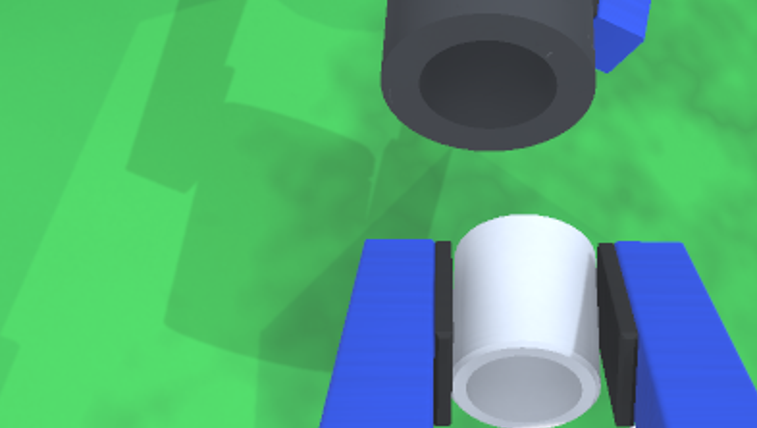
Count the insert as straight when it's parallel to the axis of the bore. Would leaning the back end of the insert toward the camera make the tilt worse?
Yes
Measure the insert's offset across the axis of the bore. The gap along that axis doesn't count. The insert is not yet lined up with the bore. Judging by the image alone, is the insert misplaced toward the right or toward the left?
Toward the right
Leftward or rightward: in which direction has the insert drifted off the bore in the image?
Rightward
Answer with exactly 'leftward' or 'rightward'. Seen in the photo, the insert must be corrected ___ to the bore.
leftward
